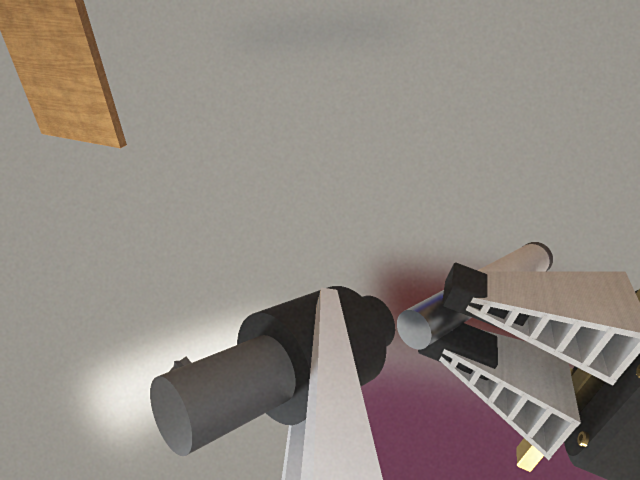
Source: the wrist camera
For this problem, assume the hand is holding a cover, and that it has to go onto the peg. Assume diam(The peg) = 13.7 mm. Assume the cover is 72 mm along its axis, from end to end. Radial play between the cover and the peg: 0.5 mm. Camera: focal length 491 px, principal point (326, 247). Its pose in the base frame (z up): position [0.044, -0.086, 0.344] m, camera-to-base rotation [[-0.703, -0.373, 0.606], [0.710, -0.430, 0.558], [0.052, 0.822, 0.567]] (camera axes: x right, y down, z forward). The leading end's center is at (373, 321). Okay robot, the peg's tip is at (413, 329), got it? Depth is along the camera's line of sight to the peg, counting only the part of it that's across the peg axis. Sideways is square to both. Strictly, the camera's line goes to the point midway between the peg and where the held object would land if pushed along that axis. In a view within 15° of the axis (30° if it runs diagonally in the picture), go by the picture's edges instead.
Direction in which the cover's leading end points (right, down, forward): [0.70, -0.19, 0.69]

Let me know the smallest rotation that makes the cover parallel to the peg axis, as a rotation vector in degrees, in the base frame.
[-3, 0, 0]
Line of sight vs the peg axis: 42°

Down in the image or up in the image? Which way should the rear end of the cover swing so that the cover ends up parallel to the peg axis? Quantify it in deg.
Down, 2°

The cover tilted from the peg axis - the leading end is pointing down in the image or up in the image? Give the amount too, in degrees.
Down, 2°
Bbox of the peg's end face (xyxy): [396, 309, 431, 349]

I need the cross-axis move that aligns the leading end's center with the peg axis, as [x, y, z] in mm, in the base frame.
[-9.2, -0.5, 1.9]
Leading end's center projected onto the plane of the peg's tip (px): (392, 311)

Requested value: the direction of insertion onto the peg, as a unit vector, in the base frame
[0.00, 0.97, 0.23]
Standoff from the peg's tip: 10 mm

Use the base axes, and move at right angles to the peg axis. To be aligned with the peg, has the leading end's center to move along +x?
No

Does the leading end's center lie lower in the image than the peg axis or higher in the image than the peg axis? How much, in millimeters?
Higher, 8 mm

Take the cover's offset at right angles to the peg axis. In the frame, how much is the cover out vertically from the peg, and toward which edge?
8 mm, toward the top edge

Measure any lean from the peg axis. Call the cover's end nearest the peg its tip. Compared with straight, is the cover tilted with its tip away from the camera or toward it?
It's tilted with its tip away from the camera.

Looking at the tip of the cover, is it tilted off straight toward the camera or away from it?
Away

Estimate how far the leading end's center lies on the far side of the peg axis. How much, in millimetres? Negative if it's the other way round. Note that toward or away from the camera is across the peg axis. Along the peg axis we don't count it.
4

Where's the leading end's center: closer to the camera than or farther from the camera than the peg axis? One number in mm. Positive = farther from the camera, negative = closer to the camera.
4
